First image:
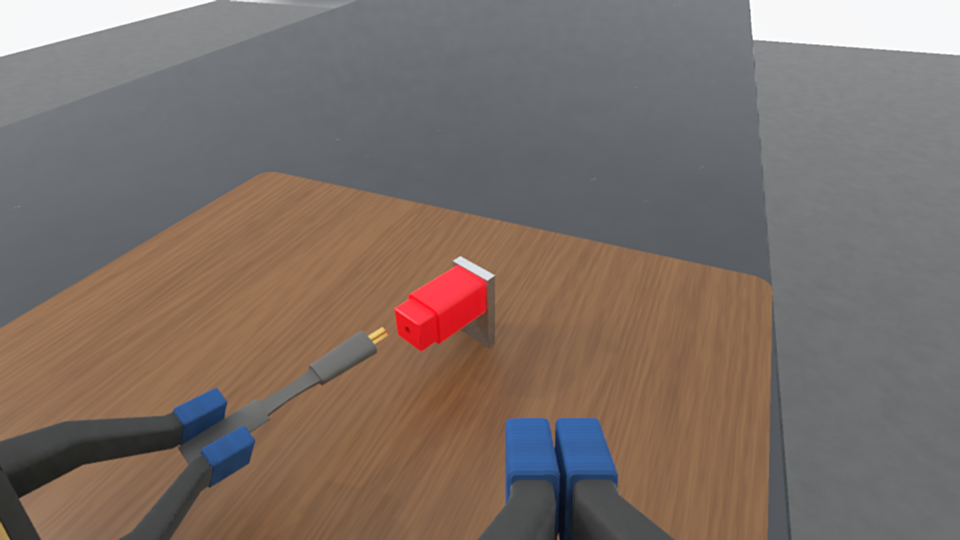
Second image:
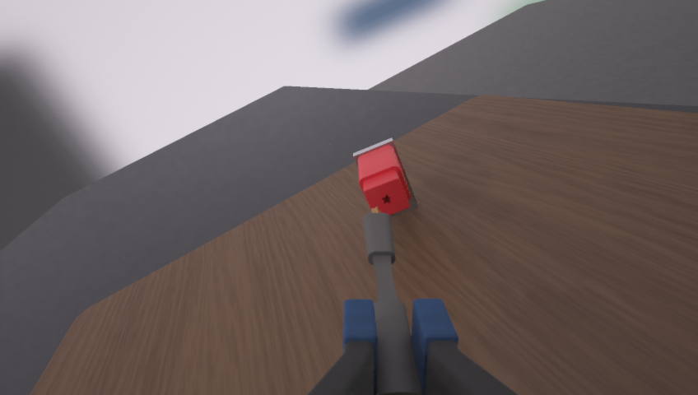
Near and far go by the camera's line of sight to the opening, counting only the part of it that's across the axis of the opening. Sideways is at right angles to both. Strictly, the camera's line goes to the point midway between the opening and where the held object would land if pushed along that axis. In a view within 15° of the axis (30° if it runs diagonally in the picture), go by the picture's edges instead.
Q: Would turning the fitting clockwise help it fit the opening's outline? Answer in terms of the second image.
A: No.
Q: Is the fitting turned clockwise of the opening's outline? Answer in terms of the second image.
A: Yes.
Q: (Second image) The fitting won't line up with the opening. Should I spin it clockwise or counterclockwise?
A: Spin it 23° counterclockwise.
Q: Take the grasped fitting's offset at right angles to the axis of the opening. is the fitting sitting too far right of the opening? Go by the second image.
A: no
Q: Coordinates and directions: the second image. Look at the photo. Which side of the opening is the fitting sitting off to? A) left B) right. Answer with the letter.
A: A
